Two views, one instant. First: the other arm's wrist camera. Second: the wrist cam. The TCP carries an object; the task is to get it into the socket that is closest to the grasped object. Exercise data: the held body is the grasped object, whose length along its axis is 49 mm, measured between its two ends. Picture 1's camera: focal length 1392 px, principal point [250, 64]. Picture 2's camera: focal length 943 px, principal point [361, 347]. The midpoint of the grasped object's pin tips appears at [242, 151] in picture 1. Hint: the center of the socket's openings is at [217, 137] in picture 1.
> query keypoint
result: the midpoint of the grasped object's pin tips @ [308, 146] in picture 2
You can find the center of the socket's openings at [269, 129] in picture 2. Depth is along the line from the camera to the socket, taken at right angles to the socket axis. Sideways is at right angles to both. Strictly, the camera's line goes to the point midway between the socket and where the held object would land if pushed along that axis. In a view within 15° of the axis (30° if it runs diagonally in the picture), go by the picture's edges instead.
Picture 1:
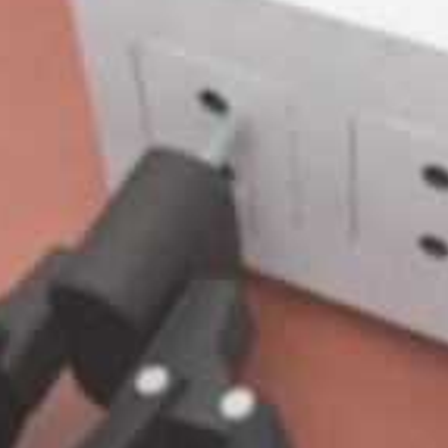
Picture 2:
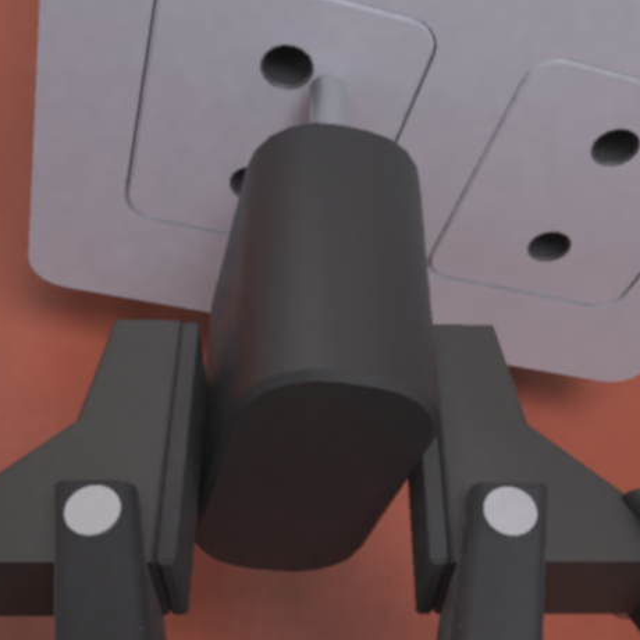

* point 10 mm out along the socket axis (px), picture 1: [191, 174]
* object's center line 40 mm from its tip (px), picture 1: [133, 316]
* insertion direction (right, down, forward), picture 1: [0.46, -0.65, 0.61]
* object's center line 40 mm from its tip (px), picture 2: [305, 412]
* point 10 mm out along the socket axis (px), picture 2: [265, 184]
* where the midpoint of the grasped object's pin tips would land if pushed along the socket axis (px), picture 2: [308, 145]
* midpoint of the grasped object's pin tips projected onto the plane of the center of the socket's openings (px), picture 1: [243, 150]

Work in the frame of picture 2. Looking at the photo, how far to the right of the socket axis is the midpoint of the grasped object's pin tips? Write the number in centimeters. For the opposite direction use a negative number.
0.5

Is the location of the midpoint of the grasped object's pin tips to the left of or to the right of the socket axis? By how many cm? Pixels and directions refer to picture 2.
right, 0.5 cm

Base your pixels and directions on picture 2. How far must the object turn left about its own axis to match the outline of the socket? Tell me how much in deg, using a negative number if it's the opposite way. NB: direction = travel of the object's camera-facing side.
-1

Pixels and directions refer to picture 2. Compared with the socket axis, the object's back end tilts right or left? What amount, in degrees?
0°

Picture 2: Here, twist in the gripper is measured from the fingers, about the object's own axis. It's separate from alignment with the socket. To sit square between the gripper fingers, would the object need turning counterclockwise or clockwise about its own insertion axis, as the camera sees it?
Counterclockwise

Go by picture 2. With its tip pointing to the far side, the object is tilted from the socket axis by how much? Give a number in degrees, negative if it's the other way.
-1

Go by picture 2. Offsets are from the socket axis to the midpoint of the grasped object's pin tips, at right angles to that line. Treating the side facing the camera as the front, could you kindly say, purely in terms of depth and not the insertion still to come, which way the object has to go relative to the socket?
Toward the front

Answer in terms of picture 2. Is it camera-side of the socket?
No.
